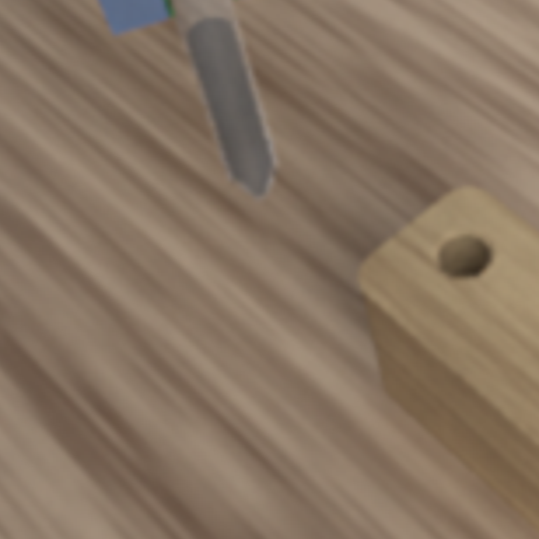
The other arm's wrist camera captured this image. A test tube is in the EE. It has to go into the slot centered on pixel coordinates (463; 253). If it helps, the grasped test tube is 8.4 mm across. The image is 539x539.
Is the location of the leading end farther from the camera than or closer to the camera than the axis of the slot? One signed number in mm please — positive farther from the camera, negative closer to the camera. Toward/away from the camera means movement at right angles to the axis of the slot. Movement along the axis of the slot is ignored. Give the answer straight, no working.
19.8
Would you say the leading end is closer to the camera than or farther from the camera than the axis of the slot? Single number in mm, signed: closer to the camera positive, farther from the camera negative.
-19.8
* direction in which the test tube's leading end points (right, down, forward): [0.02, 0.64, 0.77]
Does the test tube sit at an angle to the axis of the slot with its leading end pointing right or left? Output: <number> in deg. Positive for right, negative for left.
0.1
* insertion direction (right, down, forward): [0.02, 0.64, 0.77]
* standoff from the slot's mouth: 2.3 mm
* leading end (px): (260, 195)
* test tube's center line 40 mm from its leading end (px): (209, 29)
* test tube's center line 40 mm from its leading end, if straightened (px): (209, 29)
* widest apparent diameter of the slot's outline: 54 px
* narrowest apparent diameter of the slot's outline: 43 px
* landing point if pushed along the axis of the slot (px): (263, 203)
